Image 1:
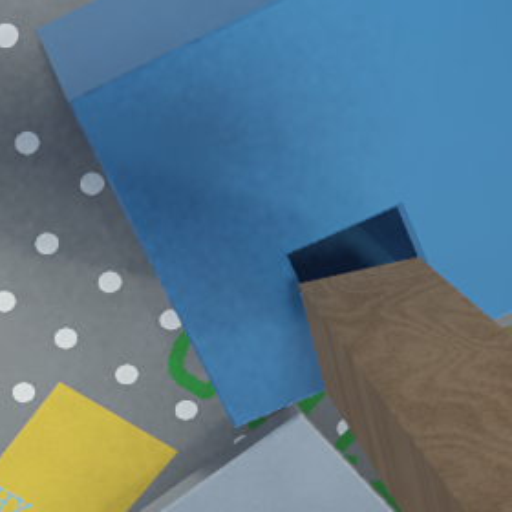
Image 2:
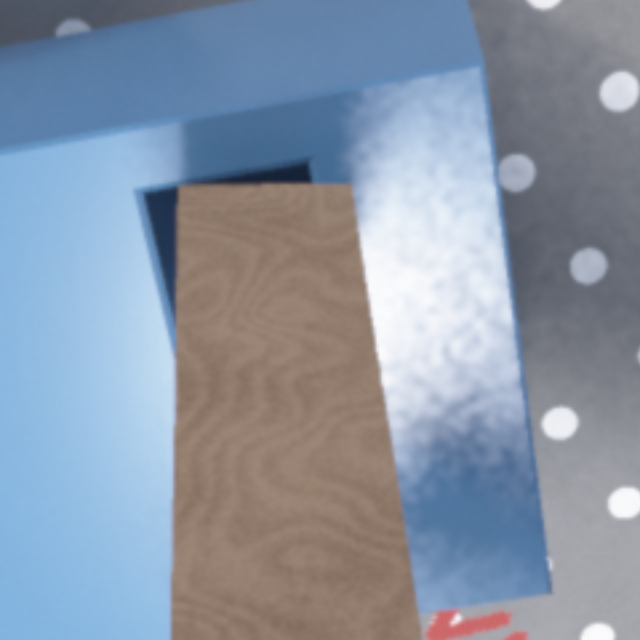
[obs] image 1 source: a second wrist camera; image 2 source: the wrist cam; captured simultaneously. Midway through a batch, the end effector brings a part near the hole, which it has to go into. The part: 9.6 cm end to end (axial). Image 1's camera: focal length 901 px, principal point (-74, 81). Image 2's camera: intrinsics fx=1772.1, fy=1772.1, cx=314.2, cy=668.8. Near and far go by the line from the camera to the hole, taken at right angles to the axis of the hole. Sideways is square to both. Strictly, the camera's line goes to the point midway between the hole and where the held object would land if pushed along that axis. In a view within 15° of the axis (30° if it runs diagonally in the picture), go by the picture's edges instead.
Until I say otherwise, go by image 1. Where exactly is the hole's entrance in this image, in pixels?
(364, 279)
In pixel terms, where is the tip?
(371, 324)
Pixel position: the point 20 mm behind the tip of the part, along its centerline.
(423, 385)
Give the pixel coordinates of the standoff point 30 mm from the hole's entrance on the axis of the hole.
(460, 384)
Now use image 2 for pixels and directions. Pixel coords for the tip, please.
(266, 263)
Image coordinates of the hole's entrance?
(242, 261)
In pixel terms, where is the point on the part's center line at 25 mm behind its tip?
(273, 378)
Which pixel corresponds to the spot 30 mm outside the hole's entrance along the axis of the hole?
(229, 361)
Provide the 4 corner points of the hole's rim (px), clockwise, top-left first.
(142, 194), (308, 164), (338, 324), (179, 351)
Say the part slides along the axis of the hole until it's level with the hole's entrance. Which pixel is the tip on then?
(268, 238)
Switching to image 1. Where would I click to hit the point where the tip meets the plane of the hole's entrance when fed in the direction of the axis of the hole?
(348, 298)
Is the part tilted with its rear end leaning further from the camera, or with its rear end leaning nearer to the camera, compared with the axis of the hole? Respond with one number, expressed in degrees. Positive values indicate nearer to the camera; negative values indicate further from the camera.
8
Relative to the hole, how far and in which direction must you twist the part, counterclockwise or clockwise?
Twist it 11° counterclockwise.
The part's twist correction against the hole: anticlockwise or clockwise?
The twist correction is anticlockwise.
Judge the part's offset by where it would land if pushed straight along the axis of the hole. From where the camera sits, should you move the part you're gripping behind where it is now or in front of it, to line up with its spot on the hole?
In front
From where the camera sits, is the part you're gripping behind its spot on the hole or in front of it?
Behind
